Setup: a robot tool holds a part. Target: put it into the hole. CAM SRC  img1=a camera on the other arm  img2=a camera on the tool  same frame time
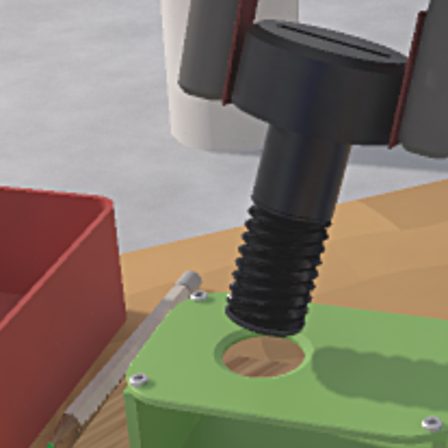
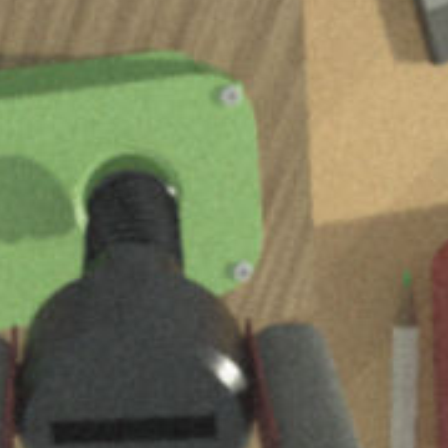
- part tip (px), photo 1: (263, 320)
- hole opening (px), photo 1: (263, 351)
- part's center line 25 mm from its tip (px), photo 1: (288, 222)
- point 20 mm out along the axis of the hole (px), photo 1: (259, 279)
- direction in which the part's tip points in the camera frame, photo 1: [-0.23, 0.90, 0.37]
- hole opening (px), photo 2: (128, 199)
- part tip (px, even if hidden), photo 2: (132, 207)
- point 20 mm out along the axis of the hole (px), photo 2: (147, 227)
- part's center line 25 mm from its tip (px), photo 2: (132, 275)
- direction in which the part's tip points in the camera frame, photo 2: [0.04, -0.50, 0.86]
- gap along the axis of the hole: 9 mm
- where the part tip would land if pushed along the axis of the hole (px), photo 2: (124, 195)
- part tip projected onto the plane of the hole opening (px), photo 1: (265, 354)
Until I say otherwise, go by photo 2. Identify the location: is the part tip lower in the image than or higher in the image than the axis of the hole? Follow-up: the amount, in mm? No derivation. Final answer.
1 mm higher
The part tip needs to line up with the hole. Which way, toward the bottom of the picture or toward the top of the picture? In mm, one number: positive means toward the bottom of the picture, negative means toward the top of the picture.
1
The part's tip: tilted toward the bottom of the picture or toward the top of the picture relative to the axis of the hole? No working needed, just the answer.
up
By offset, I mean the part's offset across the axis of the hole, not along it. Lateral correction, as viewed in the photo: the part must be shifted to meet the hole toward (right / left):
Right
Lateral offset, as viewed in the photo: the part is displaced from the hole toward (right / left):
Left
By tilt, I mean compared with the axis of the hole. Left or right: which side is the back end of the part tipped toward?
Left
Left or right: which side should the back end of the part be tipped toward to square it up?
Right
